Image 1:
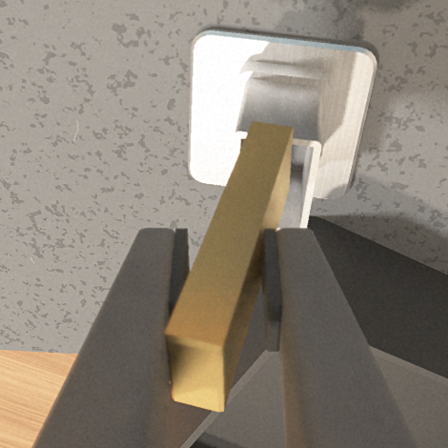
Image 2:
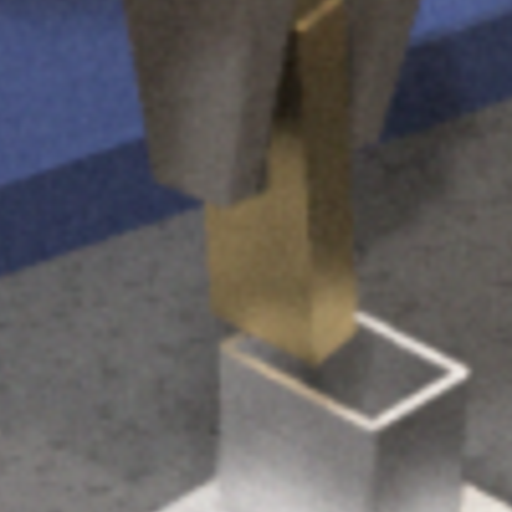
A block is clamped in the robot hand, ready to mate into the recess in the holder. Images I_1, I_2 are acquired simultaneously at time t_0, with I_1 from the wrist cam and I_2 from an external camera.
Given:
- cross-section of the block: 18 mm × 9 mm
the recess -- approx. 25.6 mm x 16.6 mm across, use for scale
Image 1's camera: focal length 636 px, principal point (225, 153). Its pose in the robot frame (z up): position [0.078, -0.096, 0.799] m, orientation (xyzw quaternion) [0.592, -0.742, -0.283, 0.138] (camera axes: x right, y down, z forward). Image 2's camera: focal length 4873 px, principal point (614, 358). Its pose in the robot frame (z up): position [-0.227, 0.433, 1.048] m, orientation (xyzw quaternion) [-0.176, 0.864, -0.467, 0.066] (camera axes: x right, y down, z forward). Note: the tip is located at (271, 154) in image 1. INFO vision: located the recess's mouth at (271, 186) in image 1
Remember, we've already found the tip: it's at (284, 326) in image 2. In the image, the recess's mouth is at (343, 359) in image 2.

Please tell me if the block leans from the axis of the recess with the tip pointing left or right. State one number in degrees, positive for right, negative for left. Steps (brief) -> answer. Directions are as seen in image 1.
Tip at (271, 154)
50 mm back along its center line: (208, 336)
If it were straight, that would be at (249, 334)
The difference has a component of 41.0 px left
At about 6.1 px/mm, that's 41.0 / 6.1 = 6.7 mm
Its tail end leans asin(6.7 / 50) = 8° that way, so its tip points right
Answer: 8
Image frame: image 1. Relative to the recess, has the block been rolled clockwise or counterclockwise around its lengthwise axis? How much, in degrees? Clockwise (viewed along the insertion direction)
Counterclockwise, 4°
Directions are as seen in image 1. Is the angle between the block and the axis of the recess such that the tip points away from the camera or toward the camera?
Toward
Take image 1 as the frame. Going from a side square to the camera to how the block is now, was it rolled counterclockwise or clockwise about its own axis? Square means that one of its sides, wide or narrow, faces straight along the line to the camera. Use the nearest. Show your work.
Across its tip, its midline runs from (255, 151) to (288, 157)
Square to the camera, that would run from (256, 148) to (287, 159)
So it's rolled about 13° counterclockwise
Answer: Counterclockwise
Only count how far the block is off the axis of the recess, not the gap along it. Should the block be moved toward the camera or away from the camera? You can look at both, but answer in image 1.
away from the camera
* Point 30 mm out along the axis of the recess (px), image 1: (260, 281)
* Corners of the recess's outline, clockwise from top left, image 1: (240, 137), (314, 147), (299, 230), (232, 221)
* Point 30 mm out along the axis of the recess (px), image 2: (347, 169)
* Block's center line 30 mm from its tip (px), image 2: (275, 154)
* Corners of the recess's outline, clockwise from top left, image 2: (231, 346), (315, 298), (455, 371), (371, 422)
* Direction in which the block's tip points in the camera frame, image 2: [-0.01, 0.75, 0.67]
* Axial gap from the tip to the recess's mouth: 1.1 mm
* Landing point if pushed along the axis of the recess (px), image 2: (284, 332)
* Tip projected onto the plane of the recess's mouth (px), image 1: (272, 151)
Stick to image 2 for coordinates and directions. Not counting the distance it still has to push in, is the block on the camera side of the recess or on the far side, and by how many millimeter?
On the far side, 6.2 mm.
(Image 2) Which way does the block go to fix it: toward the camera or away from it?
Toward the camera, 6.2 mm.
